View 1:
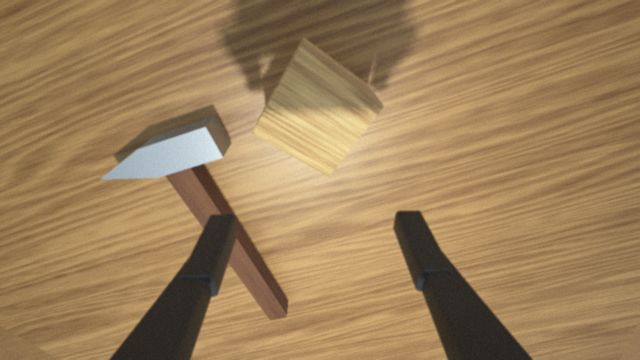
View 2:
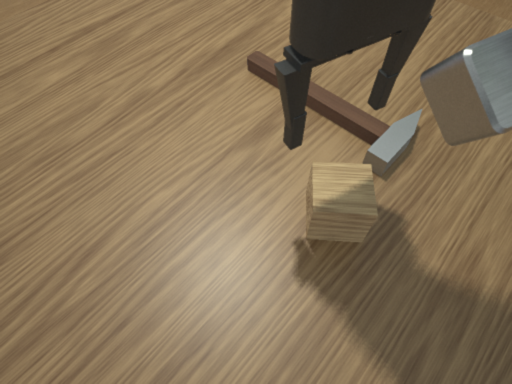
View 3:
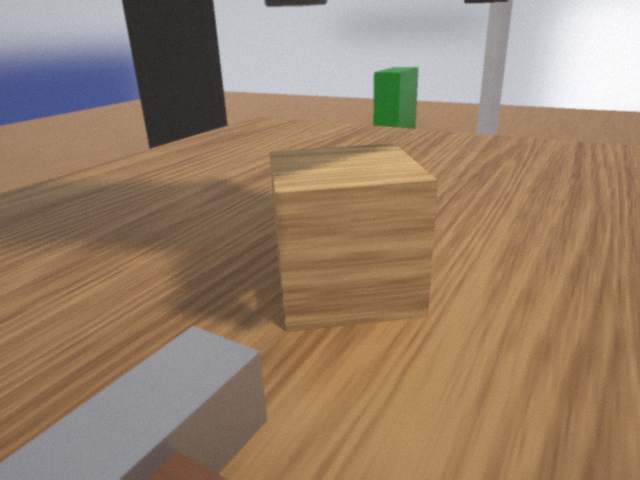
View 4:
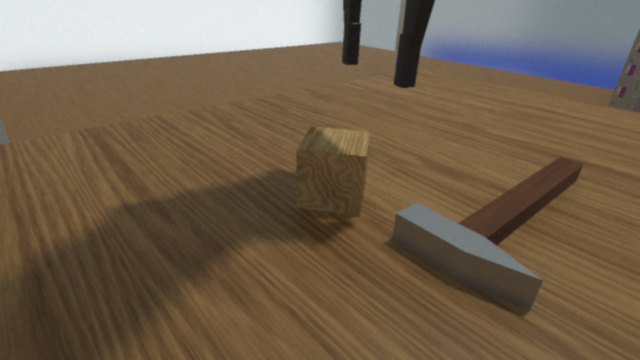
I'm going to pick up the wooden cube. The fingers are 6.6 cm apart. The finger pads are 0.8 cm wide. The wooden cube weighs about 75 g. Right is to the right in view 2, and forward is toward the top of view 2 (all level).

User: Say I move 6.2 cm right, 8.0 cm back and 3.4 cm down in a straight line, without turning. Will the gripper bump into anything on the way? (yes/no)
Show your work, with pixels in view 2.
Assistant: Path of the gripper's tip: [335, 123] to [431, 241]
Height above the table: 9.9 cm to 6.6 cm
Nothing is in the way.
Answer: no
